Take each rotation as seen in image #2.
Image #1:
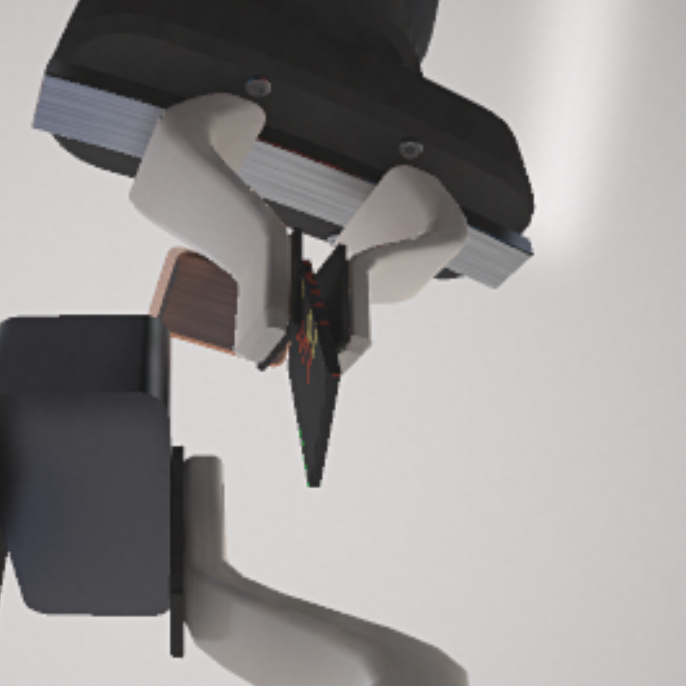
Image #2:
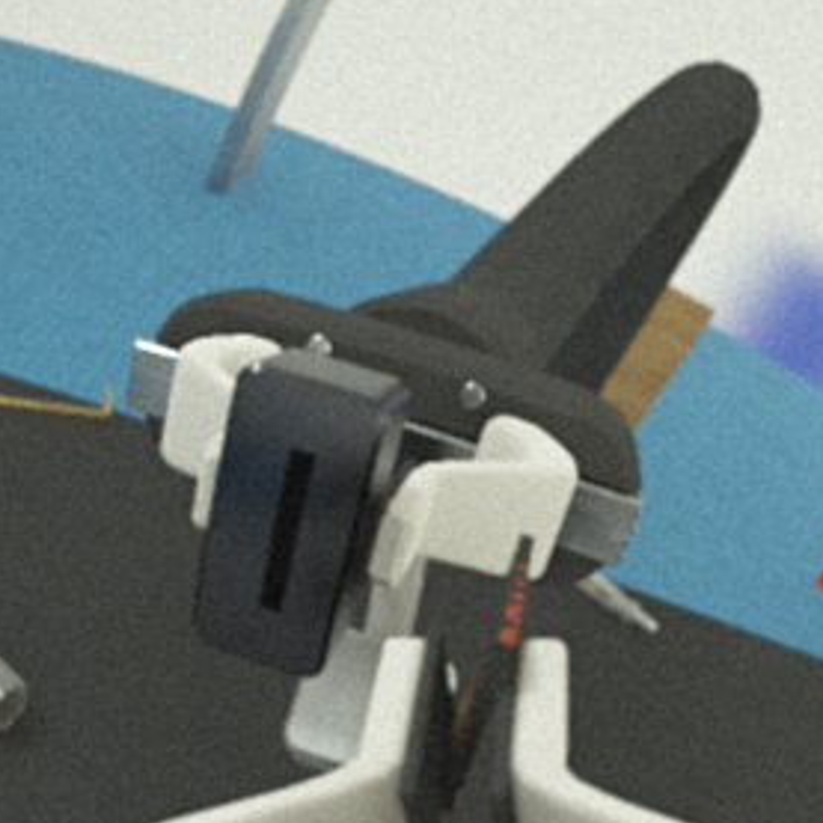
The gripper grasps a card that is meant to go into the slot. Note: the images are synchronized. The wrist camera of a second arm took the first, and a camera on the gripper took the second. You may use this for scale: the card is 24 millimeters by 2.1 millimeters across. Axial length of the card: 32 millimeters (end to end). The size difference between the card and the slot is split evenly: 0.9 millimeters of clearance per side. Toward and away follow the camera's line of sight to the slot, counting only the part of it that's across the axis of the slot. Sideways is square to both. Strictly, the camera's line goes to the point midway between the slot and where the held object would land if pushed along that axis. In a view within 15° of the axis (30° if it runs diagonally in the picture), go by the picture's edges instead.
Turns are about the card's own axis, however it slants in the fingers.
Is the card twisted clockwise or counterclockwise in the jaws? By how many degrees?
clockwise, 20°
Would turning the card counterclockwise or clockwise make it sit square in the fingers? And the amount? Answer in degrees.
counterclockwise, 20°
